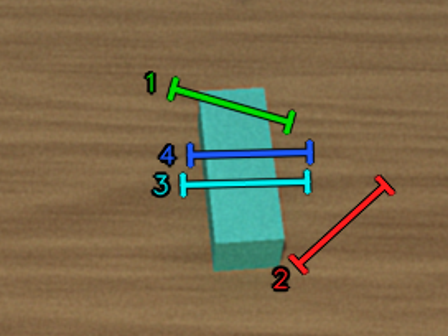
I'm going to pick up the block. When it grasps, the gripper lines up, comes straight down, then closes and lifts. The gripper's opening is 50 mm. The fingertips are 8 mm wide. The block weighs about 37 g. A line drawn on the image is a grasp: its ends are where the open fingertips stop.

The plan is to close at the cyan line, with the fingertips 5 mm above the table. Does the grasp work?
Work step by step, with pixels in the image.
Open fingertips: [183, 184] and [307, 181]
Way in: clear.
The fingers overlap it by 18 mm from their tips.
Width at the pads: 26 mm
Once gripped, the pads press on it head-on.
Weight: about 37 g
Center of mass: [238, 178], 2 mm horizontally from the middle of where it's gripped
The pads can hold that.
Answer: Yes
